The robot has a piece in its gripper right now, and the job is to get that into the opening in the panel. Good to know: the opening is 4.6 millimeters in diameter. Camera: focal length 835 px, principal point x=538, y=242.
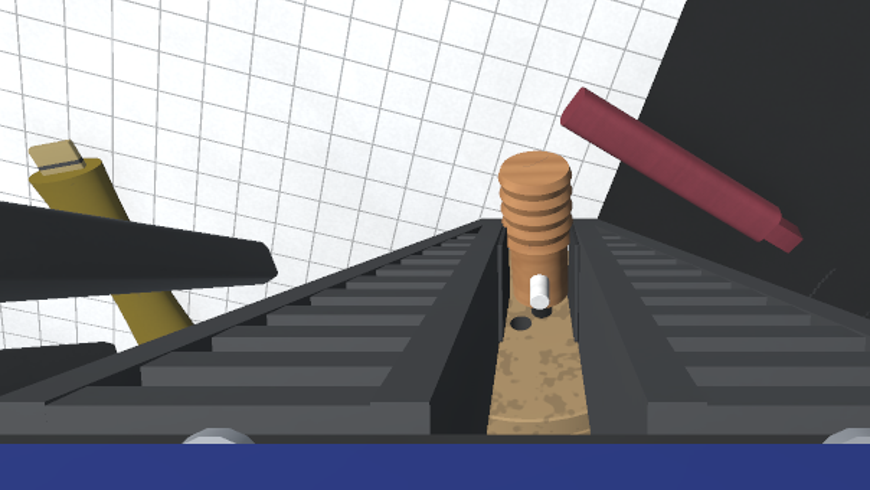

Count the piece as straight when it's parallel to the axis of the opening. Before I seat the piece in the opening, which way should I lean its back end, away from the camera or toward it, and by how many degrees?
Away from the camera, by 2 degrees.
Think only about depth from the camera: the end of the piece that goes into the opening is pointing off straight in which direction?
Away from the camera
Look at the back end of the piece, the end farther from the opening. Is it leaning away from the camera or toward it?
Toward it
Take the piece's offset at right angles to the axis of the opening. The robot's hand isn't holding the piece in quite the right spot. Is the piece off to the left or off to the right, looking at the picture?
It's off to the right.
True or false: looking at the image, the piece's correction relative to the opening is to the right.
False
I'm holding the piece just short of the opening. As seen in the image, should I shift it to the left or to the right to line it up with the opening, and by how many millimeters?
To the left, 4 mm
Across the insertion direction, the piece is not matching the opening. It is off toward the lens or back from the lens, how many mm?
Toward the lens, 6 mm.
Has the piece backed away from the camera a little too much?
No
